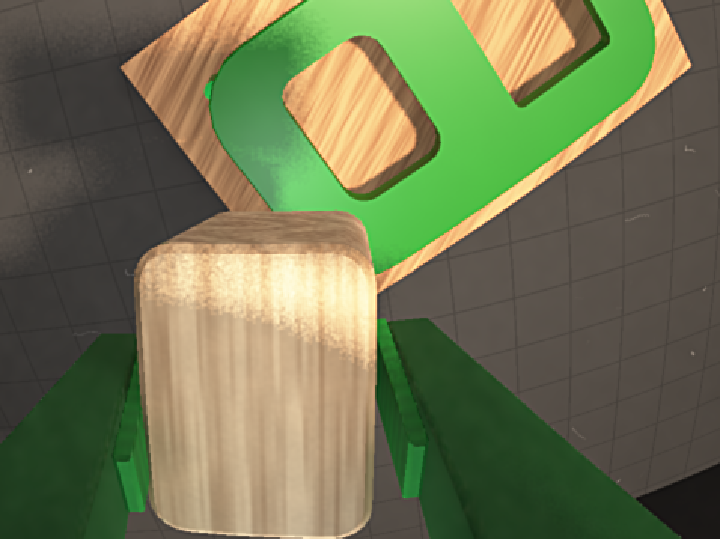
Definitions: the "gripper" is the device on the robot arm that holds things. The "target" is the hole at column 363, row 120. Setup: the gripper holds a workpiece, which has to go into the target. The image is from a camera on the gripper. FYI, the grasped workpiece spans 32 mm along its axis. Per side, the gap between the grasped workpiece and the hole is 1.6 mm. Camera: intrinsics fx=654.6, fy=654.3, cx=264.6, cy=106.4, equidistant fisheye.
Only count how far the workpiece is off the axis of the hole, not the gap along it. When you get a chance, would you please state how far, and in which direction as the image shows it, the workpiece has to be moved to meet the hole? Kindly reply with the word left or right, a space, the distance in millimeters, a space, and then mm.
right 22 mm

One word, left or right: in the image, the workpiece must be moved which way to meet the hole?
right

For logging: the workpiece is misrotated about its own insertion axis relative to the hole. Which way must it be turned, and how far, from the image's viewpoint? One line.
counterclockwise 33 degrees

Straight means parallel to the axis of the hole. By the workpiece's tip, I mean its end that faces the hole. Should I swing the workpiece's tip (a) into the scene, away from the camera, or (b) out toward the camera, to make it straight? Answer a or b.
b

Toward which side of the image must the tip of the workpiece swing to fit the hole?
Left

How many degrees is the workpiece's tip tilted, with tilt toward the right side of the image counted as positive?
2°

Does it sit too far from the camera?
Yes.
